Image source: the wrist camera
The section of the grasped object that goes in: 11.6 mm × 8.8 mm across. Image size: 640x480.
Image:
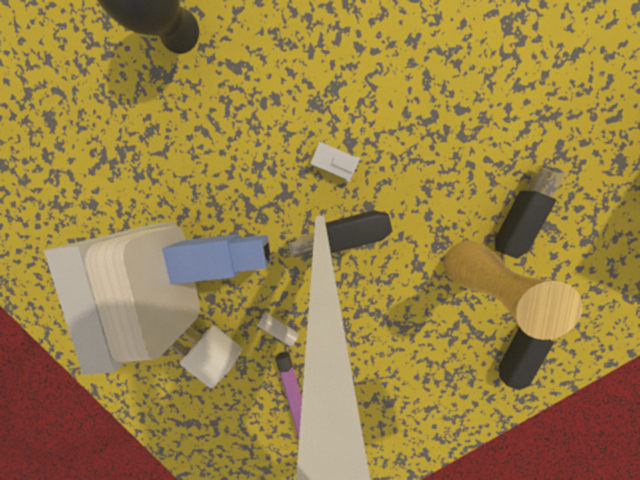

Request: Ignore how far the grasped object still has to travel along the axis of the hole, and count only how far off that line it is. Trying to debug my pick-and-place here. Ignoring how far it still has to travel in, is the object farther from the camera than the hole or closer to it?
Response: Farther
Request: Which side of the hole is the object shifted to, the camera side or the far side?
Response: The far side, 5.5 mm.
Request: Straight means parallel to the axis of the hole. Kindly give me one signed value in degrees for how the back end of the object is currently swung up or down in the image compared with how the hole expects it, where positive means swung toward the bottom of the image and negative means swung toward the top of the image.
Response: -8°
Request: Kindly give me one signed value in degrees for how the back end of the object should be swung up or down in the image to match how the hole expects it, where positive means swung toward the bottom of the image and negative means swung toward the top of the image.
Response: +8°
